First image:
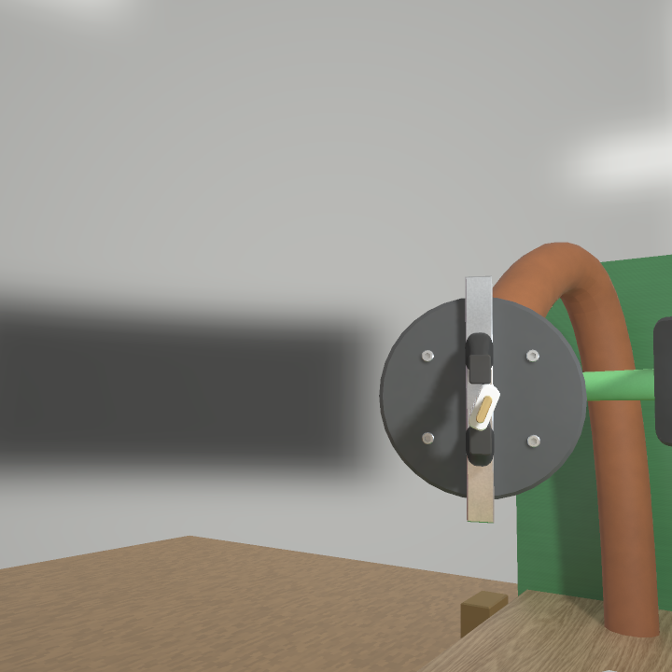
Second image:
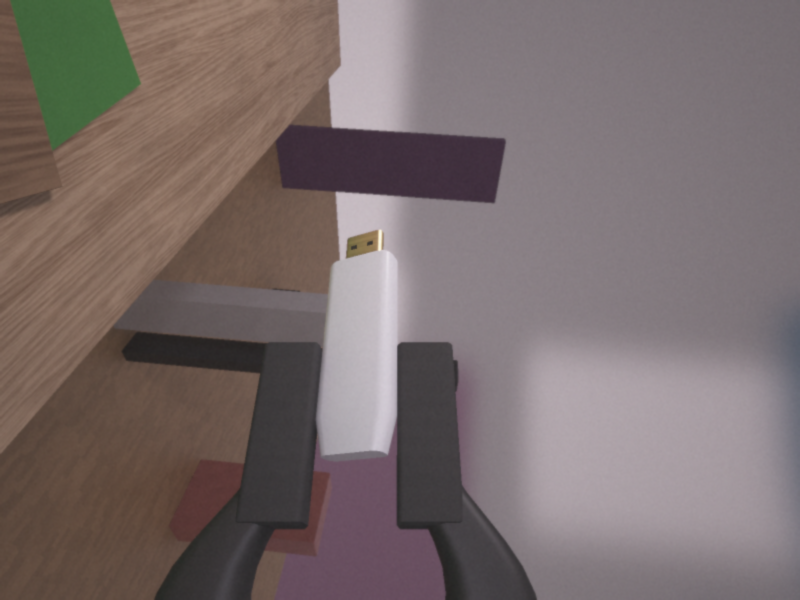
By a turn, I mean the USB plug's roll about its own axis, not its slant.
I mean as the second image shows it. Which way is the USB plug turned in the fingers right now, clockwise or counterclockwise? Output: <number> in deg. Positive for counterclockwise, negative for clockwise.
22.4
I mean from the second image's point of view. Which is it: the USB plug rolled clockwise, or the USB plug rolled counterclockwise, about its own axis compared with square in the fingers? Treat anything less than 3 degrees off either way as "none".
counterclockwise
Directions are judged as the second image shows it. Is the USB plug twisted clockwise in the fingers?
no
